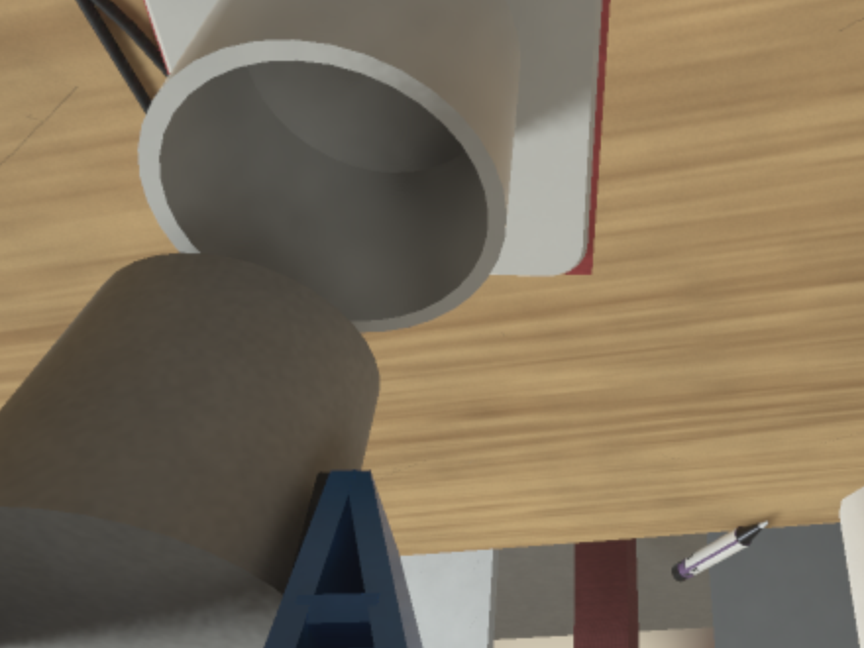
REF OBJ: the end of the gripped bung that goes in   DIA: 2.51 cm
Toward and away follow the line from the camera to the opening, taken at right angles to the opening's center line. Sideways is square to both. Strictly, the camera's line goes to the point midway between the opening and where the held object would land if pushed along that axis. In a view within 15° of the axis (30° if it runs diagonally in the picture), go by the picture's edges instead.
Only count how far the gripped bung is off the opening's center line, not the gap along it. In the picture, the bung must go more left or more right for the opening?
More right
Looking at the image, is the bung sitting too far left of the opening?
Yes
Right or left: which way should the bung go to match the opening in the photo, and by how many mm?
Right, 2.7 mm
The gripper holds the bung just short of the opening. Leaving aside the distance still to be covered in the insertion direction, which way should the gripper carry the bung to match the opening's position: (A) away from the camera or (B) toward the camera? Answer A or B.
B
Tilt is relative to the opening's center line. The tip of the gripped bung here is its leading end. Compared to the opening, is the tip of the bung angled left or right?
Right.
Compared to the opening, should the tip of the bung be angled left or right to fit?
Left.
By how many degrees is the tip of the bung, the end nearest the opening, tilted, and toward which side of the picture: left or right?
4° to the right
